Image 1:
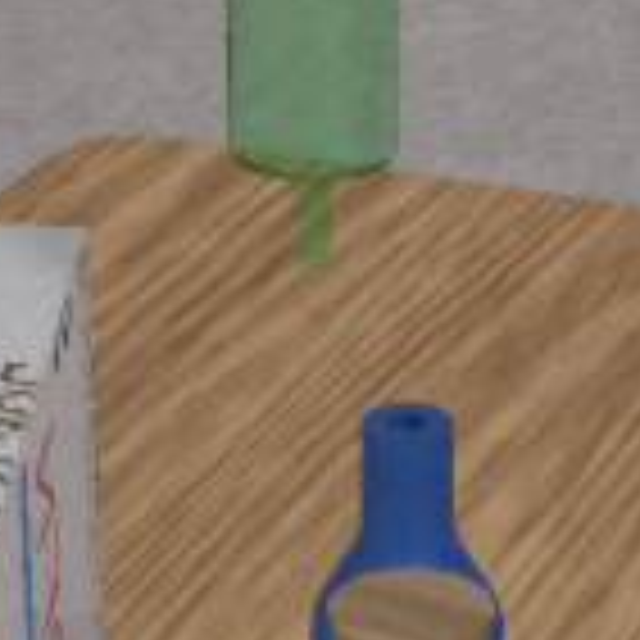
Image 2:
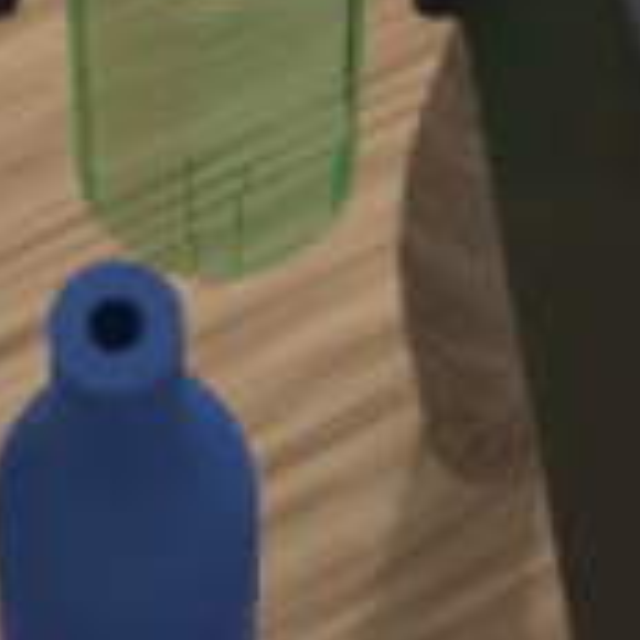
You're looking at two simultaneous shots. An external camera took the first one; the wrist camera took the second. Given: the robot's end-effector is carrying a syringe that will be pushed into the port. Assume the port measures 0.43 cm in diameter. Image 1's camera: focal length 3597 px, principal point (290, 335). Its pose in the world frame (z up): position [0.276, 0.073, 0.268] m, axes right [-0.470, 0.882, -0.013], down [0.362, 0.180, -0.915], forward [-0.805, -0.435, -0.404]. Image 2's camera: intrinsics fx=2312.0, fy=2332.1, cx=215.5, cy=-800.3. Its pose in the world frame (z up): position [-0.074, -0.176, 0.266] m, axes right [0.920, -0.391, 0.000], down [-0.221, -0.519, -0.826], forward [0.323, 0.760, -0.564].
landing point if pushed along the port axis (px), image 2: (216, 412)
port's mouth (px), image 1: (407, 422)
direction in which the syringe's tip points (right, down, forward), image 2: [0.00, 0.83, 0.56]
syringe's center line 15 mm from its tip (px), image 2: (216, 132)
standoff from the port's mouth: 18.4 mm
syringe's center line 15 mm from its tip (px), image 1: (313, 136)
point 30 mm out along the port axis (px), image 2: (105, 75)
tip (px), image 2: (216, 266)
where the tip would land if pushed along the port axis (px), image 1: (316, 421)
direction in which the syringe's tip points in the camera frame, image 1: [0.01, 0.91, 0.40]
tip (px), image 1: (315, 266)
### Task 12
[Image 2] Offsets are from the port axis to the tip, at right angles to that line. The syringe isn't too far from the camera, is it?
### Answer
No, it isn't.
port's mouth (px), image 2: (115, 324)
